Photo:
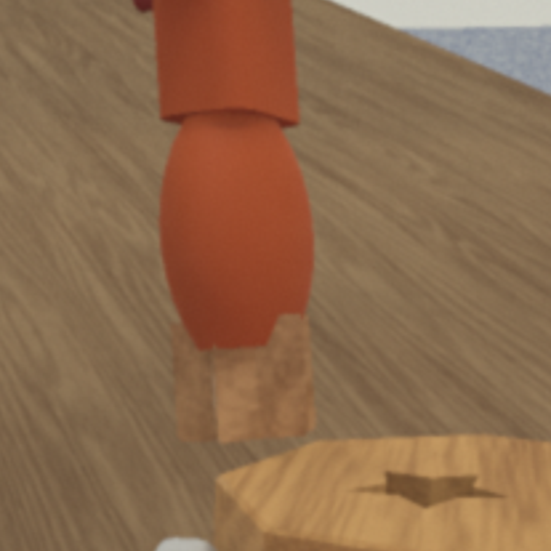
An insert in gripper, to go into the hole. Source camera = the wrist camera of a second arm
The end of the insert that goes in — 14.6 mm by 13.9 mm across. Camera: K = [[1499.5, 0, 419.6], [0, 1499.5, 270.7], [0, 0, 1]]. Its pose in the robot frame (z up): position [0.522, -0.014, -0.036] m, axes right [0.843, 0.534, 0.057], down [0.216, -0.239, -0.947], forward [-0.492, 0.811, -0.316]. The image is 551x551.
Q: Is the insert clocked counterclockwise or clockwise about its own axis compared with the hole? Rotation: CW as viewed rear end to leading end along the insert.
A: clockwise
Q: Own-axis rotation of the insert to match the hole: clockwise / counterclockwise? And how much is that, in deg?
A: 16° counterclockwise
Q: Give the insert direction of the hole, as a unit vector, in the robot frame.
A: [0.14, -0.18, -0.97]
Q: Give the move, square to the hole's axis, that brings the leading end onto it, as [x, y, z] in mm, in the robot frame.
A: [22.4, -2.0, 3.7]
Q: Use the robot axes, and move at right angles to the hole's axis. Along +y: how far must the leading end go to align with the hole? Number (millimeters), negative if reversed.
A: -2.0
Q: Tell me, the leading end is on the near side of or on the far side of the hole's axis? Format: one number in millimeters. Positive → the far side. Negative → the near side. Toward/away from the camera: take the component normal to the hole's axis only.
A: 14.9
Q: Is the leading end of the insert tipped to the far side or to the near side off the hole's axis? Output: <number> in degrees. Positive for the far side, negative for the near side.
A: -8
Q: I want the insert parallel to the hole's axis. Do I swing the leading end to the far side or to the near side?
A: far side
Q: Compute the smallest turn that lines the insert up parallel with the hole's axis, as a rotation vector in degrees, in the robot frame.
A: [4, 9, -1]
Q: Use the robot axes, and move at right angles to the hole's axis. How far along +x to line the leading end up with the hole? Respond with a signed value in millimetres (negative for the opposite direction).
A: 22.4
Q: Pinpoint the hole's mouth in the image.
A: (429, 488)
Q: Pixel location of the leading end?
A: (252, 437)
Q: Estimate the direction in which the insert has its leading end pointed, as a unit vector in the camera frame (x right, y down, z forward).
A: [0.07, 1.00, -0.05]
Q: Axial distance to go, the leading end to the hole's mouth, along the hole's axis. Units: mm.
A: 1.4 mm
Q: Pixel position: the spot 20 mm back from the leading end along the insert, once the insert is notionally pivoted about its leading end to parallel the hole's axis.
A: (256, 242)
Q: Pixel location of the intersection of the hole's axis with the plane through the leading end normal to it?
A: (429, 473)
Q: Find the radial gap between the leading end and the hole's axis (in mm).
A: 22.8
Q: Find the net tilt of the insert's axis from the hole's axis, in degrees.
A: 10
